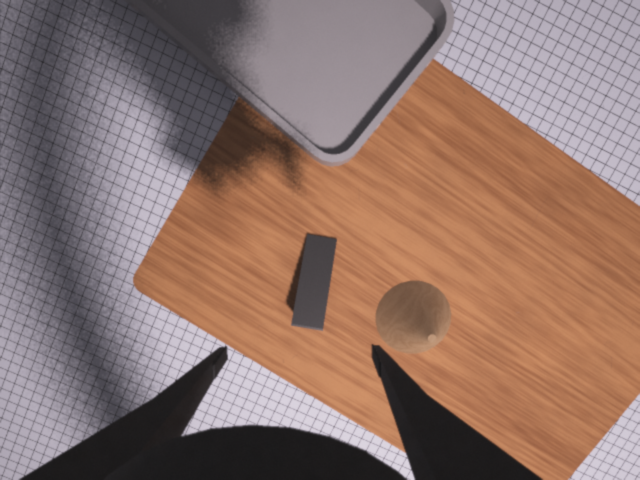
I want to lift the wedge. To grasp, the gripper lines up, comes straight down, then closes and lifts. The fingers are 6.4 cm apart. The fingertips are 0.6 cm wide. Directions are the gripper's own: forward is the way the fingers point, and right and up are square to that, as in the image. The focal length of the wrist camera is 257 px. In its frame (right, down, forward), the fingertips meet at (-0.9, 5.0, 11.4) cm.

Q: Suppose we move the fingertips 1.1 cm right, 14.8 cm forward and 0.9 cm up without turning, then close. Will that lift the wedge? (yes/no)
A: yes
